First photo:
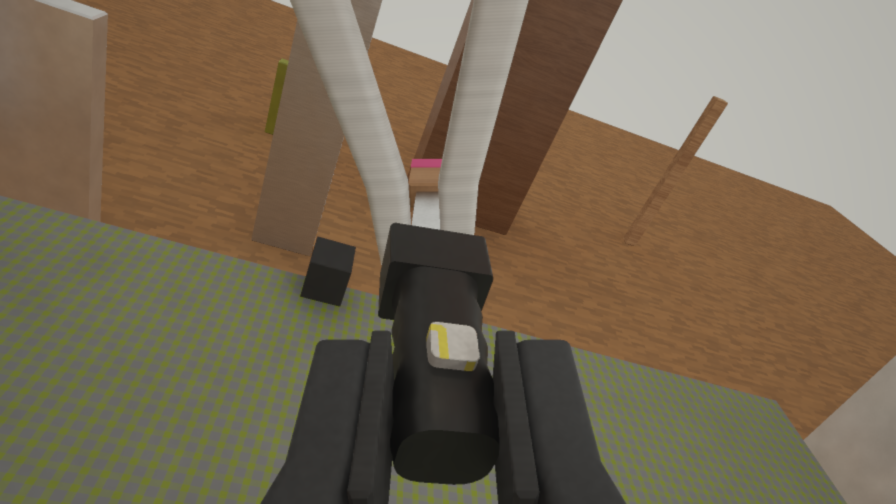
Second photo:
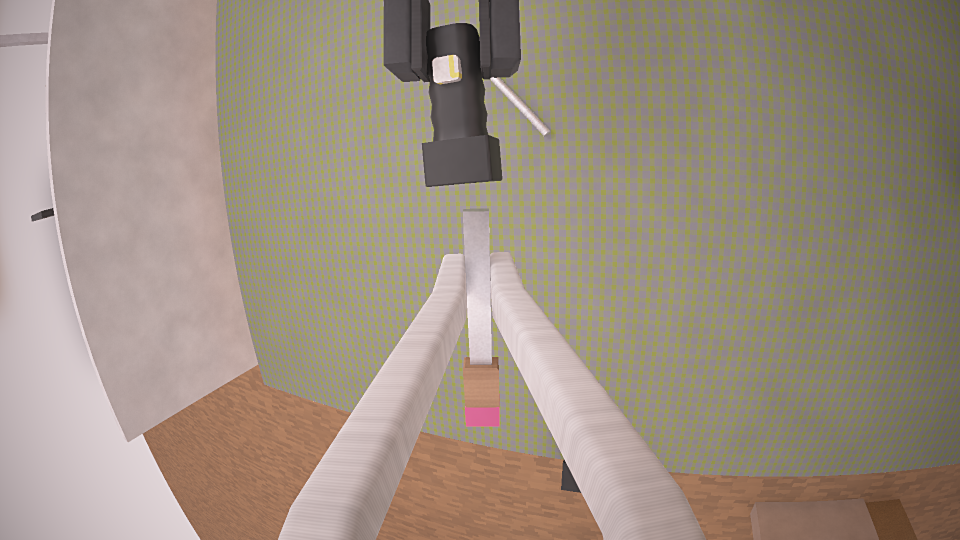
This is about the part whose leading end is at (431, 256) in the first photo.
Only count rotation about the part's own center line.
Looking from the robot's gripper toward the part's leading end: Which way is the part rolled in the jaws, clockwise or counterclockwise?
Clockwise
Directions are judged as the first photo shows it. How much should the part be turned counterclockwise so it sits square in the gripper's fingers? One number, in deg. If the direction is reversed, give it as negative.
13
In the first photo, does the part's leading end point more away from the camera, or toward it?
Away
